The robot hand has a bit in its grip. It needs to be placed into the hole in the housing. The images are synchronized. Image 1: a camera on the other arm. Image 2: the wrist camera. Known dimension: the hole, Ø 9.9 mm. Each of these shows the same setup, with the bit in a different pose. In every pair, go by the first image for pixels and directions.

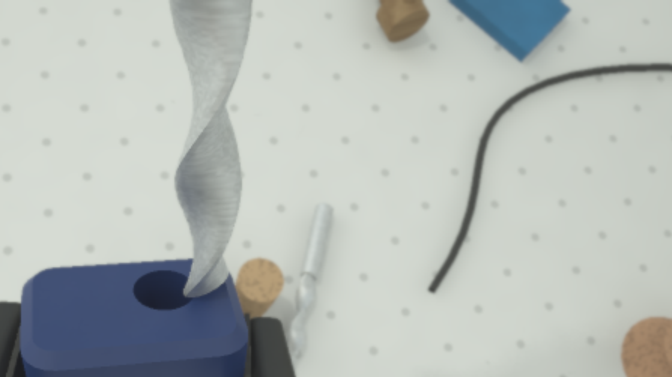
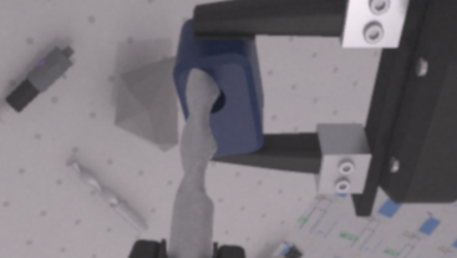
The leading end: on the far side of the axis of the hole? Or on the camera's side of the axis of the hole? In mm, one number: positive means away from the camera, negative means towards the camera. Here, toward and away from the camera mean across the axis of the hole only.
1.1

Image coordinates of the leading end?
(206, 282)

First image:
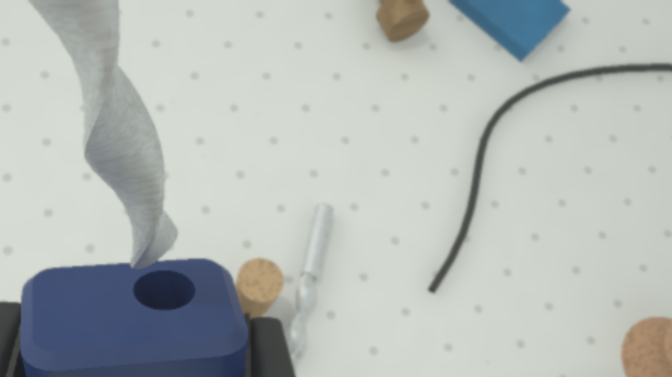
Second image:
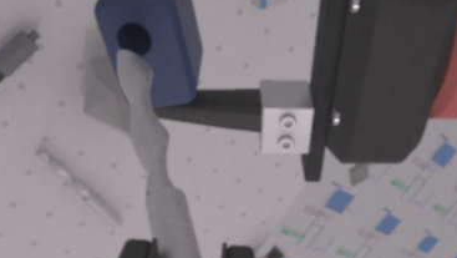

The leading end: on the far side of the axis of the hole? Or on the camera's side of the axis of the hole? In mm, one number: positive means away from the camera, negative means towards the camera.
-0.5

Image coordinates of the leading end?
(154, 247)

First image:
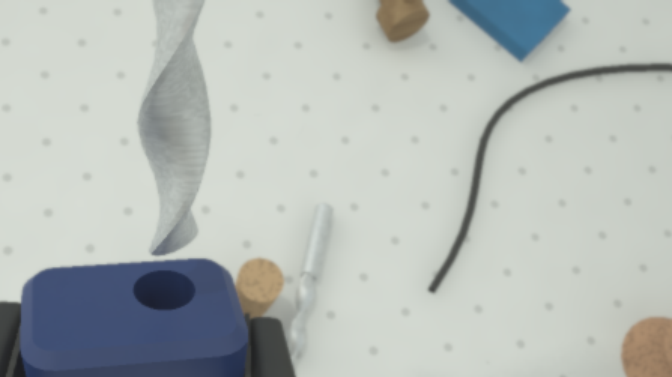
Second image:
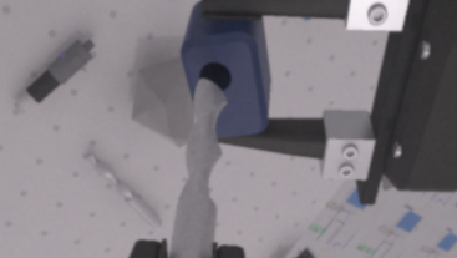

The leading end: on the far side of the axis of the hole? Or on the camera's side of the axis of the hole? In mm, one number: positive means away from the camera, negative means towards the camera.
-0.1

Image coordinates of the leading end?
(174, 240)
